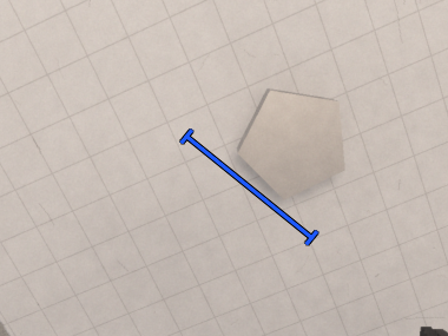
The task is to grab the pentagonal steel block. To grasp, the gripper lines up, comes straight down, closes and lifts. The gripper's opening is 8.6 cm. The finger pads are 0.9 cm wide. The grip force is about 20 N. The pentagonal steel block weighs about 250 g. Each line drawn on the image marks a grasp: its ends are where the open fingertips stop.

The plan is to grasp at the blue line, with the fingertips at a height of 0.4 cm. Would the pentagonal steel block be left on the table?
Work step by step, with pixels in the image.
Open fingertips: (186, 136) and (311, 237)
Way in: clear.
Between the pads: nothing. They close 0.3 cm to the side of it.
Answer: Yes
